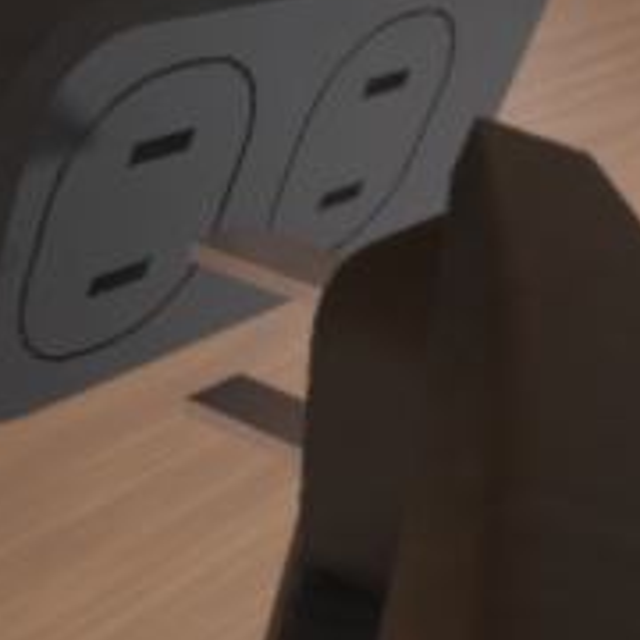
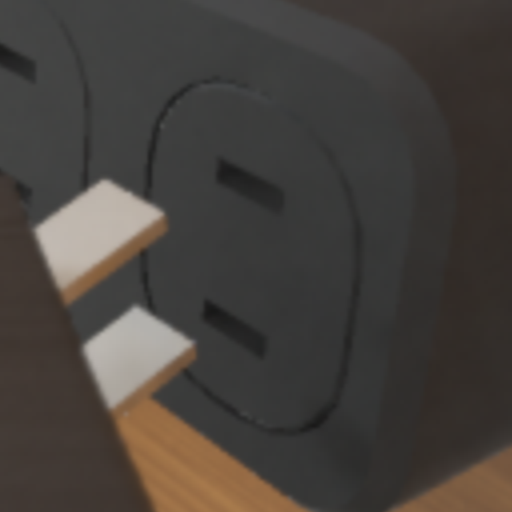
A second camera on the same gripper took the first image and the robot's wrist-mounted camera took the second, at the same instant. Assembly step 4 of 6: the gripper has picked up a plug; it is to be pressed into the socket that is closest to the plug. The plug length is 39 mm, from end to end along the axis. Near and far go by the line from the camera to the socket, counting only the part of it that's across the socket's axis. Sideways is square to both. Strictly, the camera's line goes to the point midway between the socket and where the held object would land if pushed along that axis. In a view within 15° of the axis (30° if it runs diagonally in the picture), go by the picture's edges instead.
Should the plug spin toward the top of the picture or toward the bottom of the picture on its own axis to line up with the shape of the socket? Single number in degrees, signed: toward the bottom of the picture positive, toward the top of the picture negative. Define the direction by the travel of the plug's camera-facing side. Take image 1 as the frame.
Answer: 0.0

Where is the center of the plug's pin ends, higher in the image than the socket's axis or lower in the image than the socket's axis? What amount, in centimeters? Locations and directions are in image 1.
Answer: Lower, 0.26 cm

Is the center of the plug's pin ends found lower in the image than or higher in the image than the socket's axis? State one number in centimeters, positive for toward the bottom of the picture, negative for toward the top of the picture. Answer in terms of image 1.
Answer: +0.26

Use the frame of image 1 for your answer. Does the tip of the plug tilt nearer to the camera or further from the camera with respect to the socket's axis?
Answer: Further

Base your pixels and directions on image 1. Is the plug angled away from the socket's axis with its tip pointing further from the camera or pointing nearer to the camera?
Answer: Further

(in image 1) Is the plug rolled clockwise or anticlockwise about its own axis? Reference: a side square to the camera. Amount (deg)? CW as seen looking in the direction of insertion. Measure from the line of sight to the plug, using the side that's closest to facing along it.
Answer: Anticlockwise, 30.3°

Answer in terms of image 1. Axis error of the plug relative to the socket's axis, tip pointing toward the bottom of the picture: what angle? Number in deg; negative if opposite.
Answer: +14.1

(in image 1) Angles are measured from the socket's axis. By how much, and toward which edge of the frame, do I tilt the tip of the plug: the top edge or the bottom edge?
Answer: 14.1° toward the top edge
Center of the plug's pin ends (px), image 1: (212, 317)
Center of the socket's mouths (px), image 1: (139, 214)
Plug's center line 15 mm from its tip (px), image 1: (372, 381)
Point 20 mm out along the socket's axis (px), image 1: (327, 366)
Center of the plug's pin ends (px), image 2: (154, 267)
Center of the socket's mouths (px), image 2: (241, 259)
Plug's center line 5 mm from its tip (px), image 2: (104, 305)
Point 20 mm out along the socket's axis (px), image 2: (37, 336)
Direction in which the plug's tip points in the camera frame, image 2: [0.78, -0.51, 0.36]
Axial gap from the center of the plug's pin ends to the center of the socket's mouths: 0.98 cm
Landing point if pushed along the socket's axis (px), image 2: (251, 231)
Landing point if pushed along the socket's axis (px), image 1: (124, 244)

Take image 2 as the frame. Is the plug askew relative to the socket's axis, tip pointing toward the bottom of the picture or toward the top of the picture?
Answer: Up
